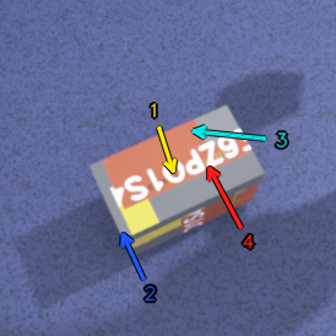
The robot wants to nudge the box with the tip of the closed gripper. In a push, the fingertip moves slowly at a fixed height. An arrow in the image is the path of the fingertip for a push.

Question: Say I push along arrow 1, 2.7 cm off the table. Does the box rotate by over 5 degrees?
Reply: No
